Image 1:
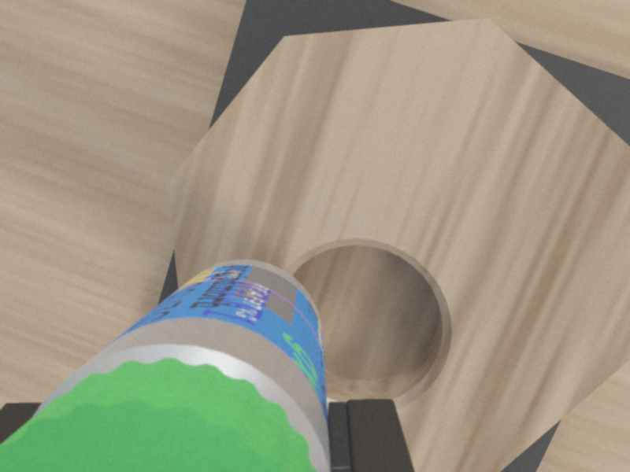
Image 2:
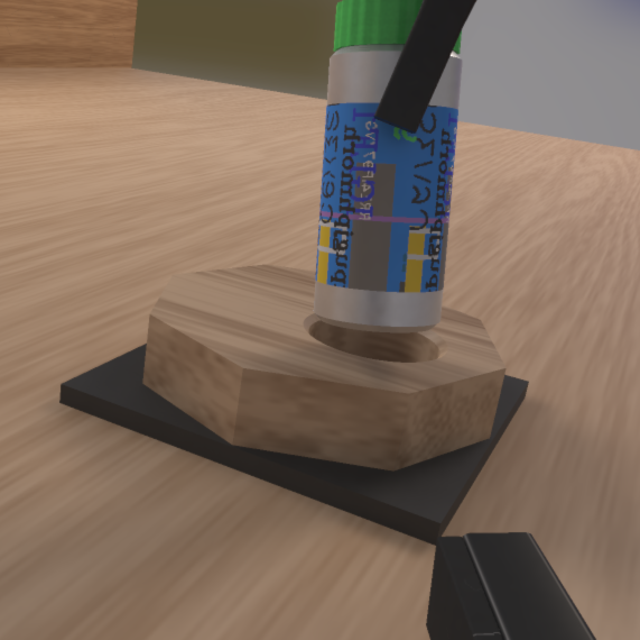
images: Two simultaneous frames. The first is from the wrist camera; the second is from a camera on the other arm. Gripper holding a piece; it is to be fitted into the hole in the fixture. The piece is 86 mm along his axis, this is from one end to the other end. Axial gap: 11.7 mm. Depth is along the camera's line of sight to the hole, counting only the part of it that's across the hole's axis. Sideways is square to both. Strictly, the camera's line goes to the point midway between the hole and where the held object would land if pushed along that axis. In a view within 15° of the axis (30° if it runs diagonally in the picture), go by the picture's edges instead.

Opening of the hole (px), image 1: [356, 329]
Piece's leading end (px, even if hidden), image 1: [245, 334]
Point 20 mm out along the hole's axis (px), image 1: [348, 361]
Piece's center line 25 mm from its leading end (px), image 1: [230, 368]
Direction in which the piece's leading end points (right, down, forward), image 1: [0.00, -0.09, 1.00]
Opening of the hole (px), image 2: [374, 334]
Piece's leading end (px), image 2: [375, 322]
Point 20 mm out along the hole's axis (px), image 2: [386, 272]
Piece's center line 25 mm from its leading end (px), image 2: [382, 233]
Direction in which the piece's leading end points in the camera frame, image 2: [-0.05, 0.99, 0.14]
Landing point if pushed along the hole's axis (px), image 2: [368, 360]
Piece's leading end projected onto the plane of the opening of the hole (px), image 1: [257, 318]

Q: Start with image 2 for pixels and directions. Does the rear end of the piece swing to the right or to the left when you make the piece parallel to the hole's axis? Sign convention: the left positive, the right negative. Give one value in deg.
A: -6.0

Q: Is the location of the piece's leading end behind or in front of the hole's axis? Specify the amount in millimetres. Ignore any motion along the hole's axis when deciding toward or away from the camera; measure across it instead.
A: 24.4 mm in front

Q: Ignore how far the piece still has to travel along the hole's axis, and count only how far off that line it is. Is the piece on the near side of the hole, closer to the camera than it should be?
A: Yes

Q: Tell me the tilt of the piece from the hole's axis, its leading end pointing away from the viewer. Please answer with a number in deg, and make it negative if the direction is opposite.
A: -8.7

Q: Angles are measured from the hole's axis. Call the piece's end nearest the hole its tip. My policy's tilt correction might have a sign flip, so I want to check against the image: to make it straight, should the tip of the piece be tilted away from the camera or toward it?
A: The tip should be tilted away from the camera.

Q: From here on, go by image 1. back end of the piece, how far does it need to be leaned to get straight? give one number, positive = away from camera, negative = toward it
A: +8.9°

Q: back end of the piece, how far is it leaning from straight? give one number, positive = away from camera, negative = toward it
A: -8.9°
